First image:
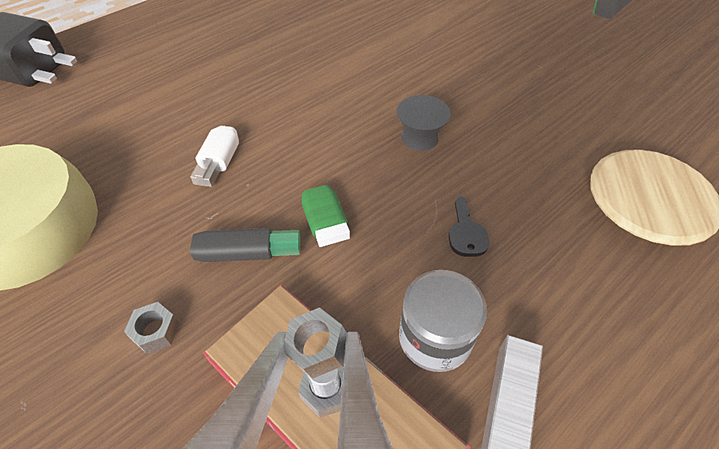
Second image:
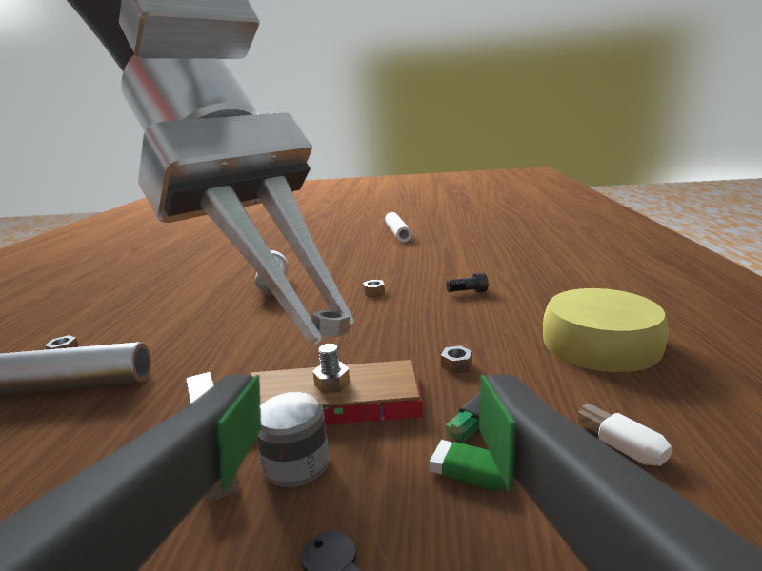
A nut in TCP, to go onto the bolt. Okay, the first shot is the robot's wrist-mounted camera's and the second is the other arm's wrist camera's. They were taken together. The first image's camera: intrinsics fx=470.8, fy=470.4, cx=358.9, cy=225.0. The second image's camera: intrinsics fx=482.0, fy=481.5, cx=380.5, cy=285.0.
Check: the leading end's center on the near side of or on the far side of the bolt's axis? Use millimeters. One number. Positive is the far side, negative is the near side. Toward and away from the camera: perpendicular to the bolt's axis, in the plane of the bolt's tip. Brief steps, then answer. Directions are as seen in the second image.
The second image: leading end at (329, 331), bolt at (328, 347)
The first image: leading end at (320, 348), bolt at (322, 369)
Let g be the gap along the axis, d the offset away from the second image's camera, and s the offset to the right in the second image
s ≈ 2.0 mm
In the second image it looks 9.4 mm out along the axis: 0.89 g + 0.46 d = 9.4
In the first image it looks 7.1 mm out along the axis: 0.35 g - 0.62 d + 0.7 s = 7.1
Solving: g = 11.9 mm, d = -2.5 mm
Final answer: -2.5

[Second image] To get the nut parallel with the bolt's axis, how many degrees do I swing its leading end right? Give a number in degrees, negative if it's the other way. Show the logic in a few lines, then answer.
Leading end at (329, 331)
10 mm back along its center line: (330, 315)
If it were straight, that would be at (327, 316)
The difference has a component of 3.1 px right
At about 1.72 px/mm, that's 3.1 / 1.72 = 1.8 mm
Its rear end leans asin(1.8 / 10) = 10° that way, so its leading end points left
Final answer: 10

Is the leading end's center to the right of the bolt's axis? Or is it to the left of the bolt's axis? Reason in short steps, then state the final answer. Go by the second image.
Leading end at (329, 331), bolt at (328, 347)
Gap along the axis ≈ 11.9 mm
Pushed straight on, it lands at (331, 349)
Its miss has a component of 3.4 px right
Scale that way ≈ 1.67 px/mm
Offset = 3.4 / 1.67 = 2.0 mm
Final answer: right

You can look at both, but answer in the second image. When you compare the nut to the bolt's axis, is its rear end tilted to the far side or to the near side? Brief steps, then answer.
Leading end at (329, 331)
10 mm back along its center line: (330, 315)
If it were straight, that would be at (327, 316)
The difference has a component of 0.9 px to the far side
At about 0.69 px/mm, that's 0.9 / 0.69 = 1.3 mm
Its rear end leans asin(1.3 / 10) = 7° that way, so its leading end points to the near side
Final answer: far side

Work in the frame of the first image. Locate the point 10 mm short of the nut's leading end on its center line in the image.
(311, 337)

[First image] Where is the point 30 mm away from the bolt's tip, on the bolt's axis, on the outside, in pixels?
(316, 336)

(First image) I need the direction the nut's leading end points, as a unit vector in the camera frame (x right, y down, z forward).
[0.23, 0.58, 0.78]

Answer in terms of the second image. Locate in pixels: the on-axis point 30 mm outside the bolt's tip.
(322, 302)

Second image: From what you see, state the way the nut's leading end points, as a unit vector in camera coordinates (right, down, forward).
[-0.10, 0.98, 0.19]

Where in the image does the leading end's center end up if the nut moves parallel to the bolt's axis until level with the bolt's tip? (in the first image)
(322, 360)
